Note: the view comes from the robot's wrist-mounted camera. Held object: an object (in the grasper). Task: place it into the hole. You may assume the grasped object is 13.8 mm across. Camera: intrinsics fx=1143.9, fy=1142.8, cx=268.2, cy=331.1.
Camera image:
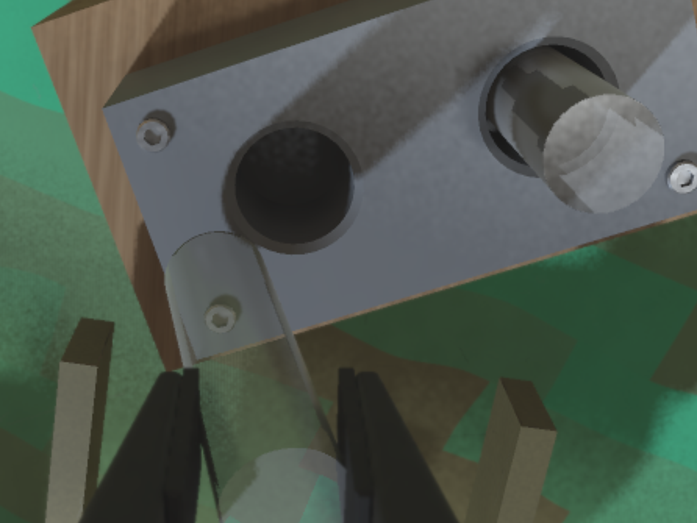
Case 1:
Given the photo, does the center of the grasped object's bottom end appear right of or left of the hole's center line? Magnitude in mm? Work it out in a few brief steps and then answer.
Leading end at (214, 273), hole at (294, 189)
Gap along the axis ≈ 8.5 mm
Pushed straight in, it lands at (217, 254)
Its miss has a component of 75.2 px left
Scale that way ≈ 7.08 px/mm
Offset = 75.2 / 7.08 = 10.6 mm
Answer: Left, 10.6 mm

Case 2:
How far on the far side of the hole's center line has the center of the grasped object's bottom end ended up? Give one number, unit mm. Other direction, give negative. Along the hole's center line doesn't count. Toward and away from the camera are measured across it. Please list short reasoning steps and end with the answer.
Leading end at (214, 273), hole at (294, 189)
Gap along the axis ≈ 8.5 mm
Pushed straight in, it lands at (217, 254)
Its miss has a component of 68.1 px away from the camera
Scale that way ≈ 6.81 px/mm
Offset = 68.1 / 6.81 = 10.0 mm
Answer: 10.0

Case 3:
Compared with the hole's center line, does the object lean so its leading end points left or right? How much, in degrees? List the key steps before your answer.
Leading end at (214, 273)
30 mm back along its center line: (252, 395)
If it were straight, that would be at (202, 361)
The difference has a component of 50.7 px right
At about 8.87 px/mm, that's 50.7 / 8.87 = 5.7 mm
Its tail end leans asin(5.7 / 30) = 11° that way, so its leading end points left
Answer: Left, 11 deg

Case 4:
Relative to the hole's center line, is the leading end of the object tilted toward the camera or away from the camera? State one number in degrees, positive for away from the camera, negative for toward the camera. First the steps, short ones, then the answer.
Leading end at (214, 273)
30 mm back along its center line: (252, 395)
If it were straight, that would be at (202, 361)
The difference has a component of 35.7 px away from the camera
At about 8.07 px/mm, that's 35.7 / 8.07 = 4.4 mm
Its tail end leans asin(4.4 / 30) = 8° that way, so its leading end points toward the camera
Answer: -8
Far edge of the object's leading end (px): (212, 313)
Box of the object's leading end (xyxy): [169, 232, 259, 313]
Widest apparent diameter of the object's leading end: 91 px
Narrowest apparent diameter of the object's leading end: 79 px
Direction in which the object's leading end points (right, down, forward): [-0.18, -0.51, 0.84]
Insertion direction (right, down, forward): [0.00, -0.37, 0.93]
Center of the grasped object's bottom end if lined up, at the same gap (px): (296, 205)
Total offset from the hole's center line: 14.6 mm
